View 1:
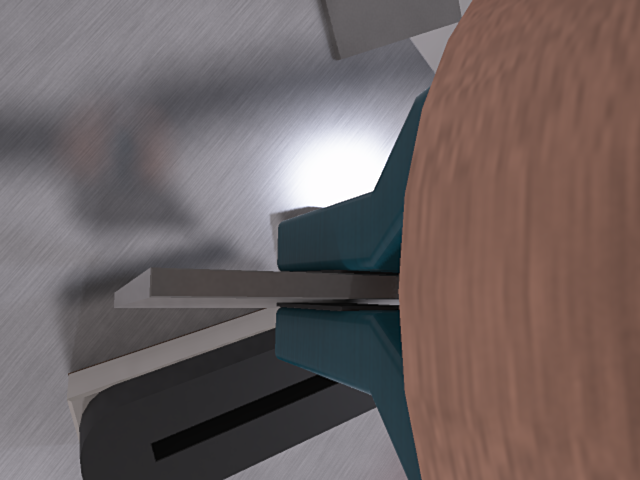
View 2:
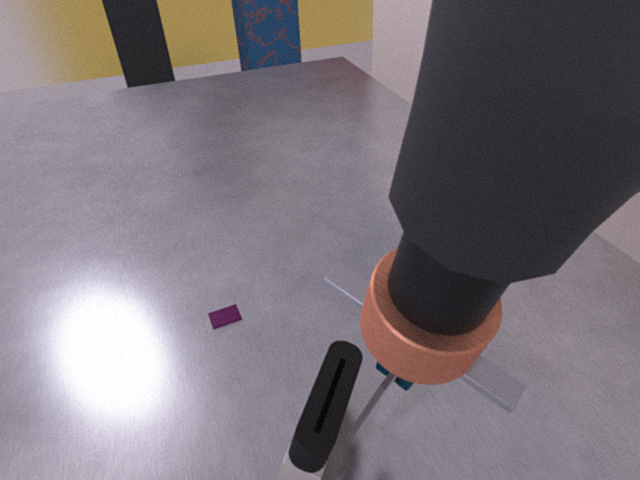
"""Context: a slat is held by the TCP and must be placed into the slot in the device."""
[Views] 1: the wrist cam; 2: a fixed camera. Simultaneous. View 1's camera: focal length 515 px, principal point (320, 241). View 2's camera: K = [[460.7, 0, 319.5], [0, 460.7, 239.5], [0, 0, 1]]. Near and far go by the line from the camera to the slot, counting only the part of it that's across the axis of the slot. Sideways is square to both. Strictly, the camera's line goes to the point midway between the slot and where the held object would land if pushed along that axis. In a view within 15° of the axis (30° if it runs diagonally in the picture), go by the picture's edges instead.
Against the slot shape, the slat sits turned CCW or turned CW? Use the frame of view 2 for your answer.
CW
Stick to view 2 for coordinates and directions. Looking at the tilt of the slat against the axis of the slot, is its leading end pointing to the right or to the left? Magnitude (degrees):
3° left
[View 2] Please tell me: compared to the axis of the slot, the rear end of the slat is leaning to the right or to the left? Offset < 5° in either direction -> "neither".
neither
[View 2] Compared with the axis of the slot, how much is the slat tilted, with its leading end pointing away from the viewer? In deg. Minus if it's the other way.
0
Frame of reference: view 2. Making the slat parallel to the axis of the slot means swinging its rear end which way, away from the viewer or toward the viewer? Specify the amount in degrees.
0°
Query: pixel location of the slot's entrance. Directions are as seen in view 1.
(270, 403)
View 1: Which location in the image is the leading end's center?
(238, 300)
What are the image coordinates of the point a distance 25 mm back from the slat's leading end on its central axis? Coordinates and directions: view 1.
(269, 297)
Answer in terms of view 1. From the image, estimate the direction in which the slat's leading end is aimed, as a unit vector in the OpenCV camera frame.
[-0.42, 0.13, 0.90]
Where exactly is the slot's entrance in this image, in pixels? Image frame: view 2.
(331, 392)
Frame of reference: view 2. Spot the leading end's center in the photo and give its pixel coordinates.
(370, 407)
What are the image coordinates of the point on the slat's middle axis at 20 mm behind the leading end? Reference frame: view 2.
(379, 394)
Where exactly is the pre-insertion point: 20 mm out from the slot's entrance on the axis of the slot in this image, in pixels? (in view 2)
(337, 377)
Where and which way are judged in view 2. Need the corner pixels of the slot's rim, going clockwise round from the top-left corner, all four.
(341, 357), (346, 359), (319, 434), (313, 431)
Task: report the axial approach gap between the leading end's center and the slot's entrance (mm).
0.4
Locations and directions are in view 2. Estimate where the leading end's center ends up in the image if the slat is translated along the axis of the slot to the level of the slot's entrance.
(370, 408)
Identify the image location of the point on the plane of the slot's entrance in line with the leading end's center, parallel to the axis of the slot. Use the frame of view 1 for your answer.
(238, 300)
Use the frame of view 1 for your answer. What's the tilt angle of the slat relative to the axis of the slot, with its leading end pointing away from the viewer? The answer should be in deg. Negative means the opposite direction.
1
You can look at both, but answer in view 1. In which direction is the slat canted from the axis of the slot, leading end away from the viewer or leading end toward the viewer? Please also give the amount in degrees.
1° away
